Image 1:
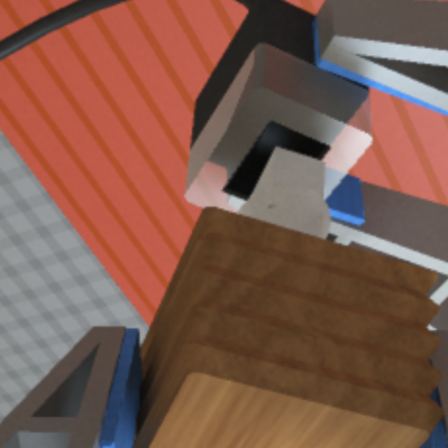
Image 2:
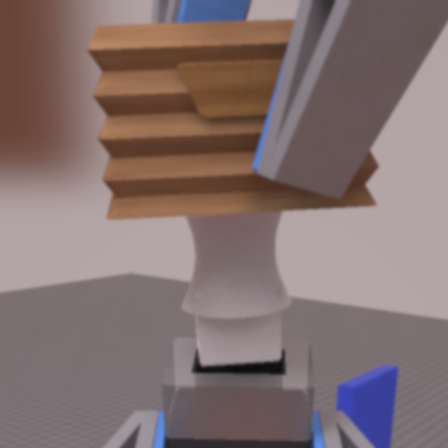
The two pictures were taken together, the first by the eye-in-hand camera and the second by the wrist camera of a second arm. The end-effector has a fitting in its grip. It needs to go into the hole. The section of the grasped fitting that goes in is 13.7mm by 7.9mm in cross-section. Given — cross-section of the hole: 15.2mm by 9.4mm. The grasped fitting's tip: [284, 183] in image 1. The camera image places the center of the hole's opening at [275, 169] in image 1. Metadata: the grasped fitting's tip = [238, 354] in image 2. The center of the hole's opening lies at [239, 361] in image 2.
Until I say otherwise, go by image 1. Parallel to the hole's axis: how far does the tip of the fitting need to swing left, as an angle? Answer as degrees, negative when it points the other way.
1.9

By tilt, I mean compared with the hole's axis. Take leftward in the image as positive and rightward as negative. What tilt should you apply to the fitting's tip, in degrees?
1.9°

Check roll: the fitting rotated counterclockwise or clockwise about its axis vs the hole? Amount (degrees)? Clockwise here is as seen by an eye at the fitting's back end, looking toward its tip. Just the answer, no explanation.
8.2 deg counterclockwise

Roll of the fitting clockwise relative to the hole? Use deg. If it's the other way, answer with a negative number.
-8.2

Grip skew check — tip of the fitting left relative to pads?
no

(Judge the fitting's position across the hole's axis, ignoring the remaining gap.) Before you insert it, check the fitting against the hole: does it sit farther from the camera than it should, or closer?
Farther

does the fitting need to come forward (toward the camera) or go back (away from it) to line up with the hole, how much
forward, 1 mm

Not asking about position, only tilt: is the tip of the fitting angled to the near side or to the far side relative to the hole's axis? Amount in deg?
1.1 deg to the near side

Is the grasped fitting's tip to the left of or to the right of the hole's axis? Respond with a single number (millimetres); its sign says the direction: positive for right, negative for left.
1

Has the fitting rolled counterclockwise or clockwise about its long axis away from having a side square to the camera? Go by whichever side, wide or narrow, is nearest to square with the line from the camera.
clockwise

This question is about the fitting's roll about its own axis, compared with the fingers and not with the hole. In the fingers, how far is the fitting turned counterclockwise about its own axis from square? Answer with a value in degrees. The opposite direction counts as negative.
-19.6
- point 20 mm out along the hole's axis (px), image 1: [271, 266]
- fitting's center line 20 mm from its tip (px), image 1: [276, 283]
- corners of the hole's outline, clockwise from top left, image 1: [271, 123], [327, 147], [278, 211], [225, 190]
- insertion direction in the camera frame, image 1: [0.04, -0.79, 0.61]
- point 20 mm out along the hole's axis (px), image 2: [240, 249]
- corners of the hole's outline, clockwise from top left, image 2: [199, 349], [282, 350], [283, 373], [194, 371]
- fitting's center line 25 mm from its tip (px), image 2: [233, 208]
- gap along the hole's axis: 2 mm
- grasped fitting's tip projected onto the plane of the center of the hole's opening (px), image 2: [238, 365]
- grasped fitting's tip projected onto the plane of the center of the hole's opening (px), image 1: [284, 174]
